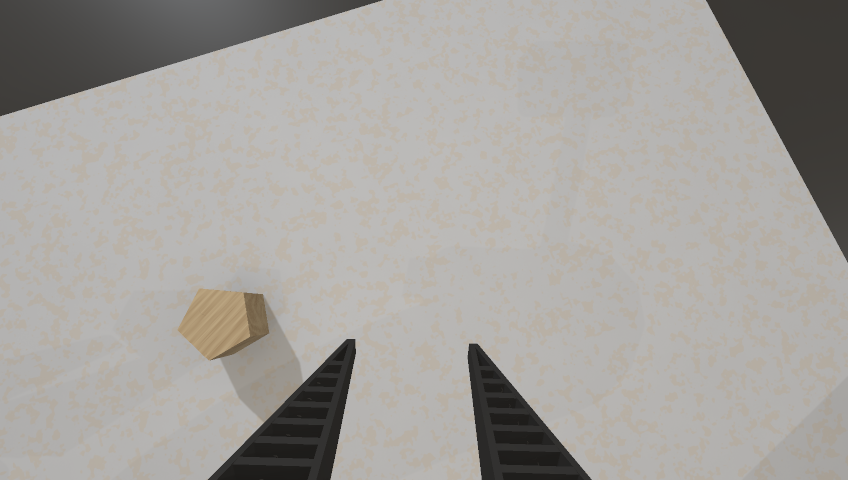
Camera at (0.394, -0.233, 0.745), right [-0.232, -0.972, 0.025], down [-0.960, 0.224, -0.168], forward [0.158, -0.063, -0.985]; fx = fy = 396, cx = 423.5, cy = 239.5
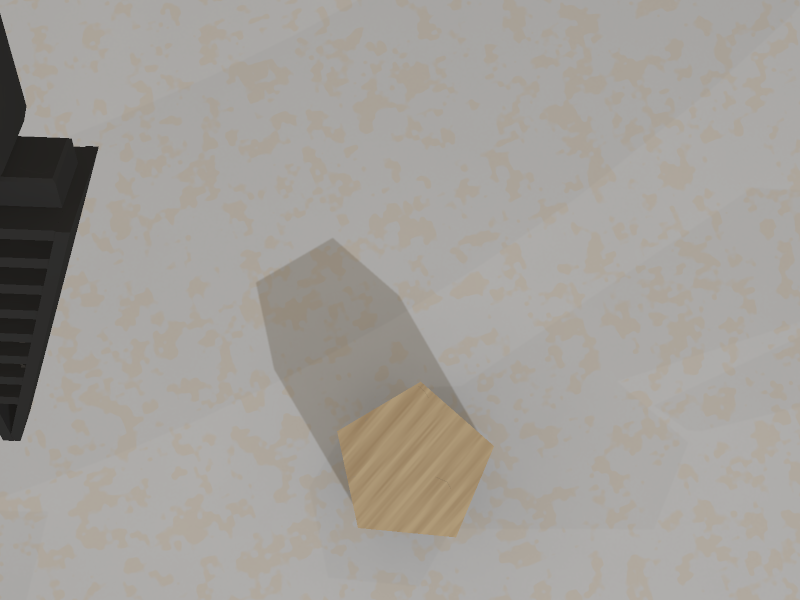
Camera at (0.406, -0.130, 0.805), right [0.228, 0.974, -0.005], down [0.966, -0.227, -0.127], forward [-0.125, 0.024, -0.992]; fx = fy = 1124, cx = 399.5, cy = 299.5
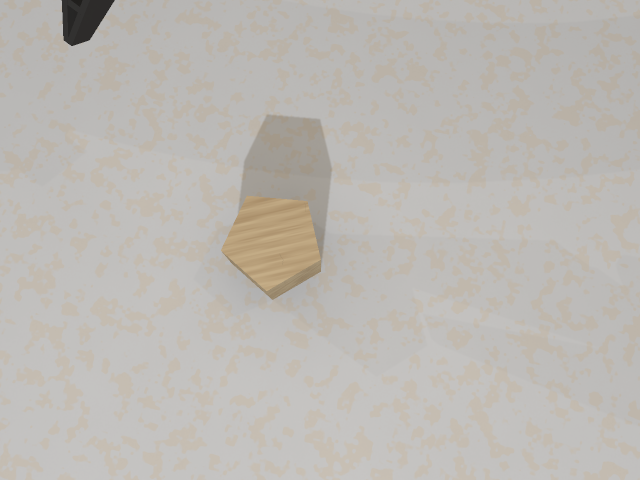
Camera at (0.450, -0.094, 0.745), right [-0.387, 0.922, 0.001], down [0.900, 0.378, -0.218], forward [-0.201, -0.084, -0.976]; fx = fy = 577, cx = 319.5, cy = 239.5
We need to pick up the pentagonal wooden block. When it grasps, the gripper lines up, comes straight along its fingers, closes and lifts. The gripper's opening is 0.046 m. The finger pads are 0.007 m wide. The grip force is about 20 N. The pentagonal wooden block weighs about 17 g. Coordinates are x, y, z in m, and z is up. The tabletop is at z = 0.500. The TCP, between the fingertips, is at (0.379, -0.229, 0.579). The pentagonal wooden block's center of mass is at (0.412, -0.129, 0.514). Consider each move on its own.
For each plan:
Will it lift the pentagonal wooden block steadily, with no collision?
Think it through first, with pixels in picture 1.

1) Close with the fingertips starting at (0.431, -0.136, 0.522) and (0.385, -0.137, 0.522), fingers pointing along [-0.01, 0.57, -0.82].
Open fingertips: (229, 282) and (244, 365)
Their height above the table: 0.022 m
Way in: clear.
The fingers overlap it by 0.011 m from their tips.
Width at the pads: 0.030 m
Once gripped, the pads press on it about 20° from head-on.
Weight: about 17 g
Center of mass: (228, 320)
The pads can hold that.
Answer: Yes.

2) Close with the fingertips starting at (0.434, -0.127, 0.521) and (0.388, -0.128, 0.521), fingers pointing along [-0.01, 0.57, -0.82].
Open fingertips: (212, 281) and (226, 365)
Their height above the table: 0.021 m
Way in: clear.
The fingers overlap it by 0.011 m from their tips.
Width at the pads: 0.036 m
Once gripped, the pads press on it about 20° from head-on.
Weight: about 17 g
Center of mass: (228, 320)
The pads can hold that.
Answer: Yes.

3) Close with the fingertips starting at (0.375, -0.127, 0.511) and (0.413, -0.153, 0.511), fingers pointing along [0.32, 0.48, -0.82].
Open fingertips: (237, 385) and (271, 307)
Their height above the table: 0.011 m
Way in: clear.
The fingers overlap it by 0.007 m from their tips.
They only catch its edge, so the first finger pushes it aside.
Answer: No.

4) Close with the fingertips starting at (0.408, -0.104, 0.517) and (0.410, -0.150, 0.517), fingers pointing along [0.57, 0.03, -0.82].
Open fingertips: (181, 338) and (263, 314)
Their height above the table: 0.017 m
Way in: clear.
The fingers overlap it by 0.017 m from their tips.
Width at the pads: 0.035 m
Once gripped, the pads press on it about 20° from head-on.
Weight: about 17 g
Center of mass: (228, 320)
The pads can hold that.
Answer: Yes.

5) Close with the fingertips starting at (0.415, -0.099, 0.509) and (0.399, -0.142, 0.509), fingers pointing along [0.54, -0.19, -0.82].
Open fingertips: (179, 327) and (258, 336)
Their height above the table: 0.009 m
Way in: a finger hits the pentagonal wooden block at (253, 338).
Answer: No.

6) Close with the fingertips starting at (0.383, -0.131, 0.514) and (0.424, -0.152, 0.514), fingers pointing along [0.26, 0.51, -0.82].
Open fingertips: (239, 370) and (265, 289)
Their height above the table: 0.014 m
Way in: clear.
The fingers overlap it by 0.013 m from their tips.
They only catch its edge, so the first finger pushes it aside.
Answer: No.

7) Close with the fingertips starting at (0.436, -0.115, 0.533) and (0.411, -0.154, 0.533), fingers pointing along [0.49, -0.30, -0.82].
Open fingertips: (176, 283) and (258, 310)
Their height above the table: 0.033 m
Way in: clear.
Between the pads: nothing. They close 0.004 m short of it.
Answer: No.

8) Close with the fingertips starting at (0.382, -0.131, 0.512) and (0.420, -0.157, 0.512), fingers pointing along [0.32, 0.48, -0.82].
Open fingertips: (241, 372) and (275, 294)
Their height above the table: 0.012 m
Way in: clear.
The fingers overlap it by 0.009 m from their tips.
They meet a corner or a slope.
That's too steep for friction to hold.
Answer: No.
